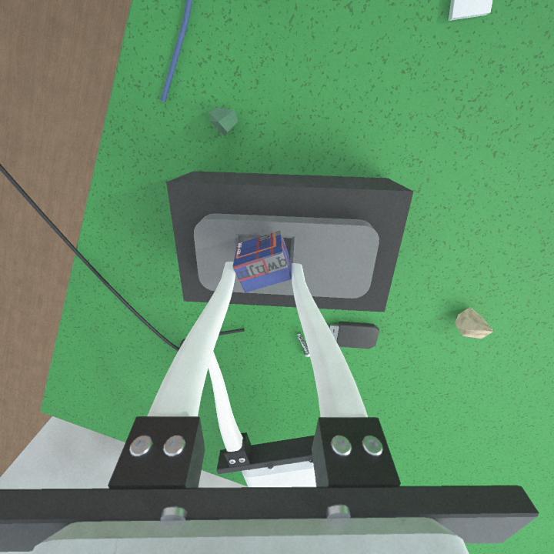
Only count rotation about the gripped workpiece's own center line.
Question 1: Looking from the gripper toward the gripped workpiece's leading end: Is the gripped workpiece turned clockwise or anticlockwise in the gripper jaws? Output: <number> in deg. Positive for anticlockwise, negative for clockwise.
+21
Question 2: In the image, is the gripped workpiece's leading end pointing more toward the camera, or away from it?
away
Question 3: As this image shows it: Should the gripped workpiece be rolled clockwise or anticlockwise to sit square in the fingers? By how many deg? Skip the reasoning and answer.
clockwise, 21°
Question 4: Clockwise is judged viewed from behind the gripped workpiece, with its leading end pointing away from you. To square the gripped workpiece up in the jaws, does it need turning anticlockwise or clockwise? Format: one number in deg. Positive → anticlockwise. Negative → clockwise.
-21
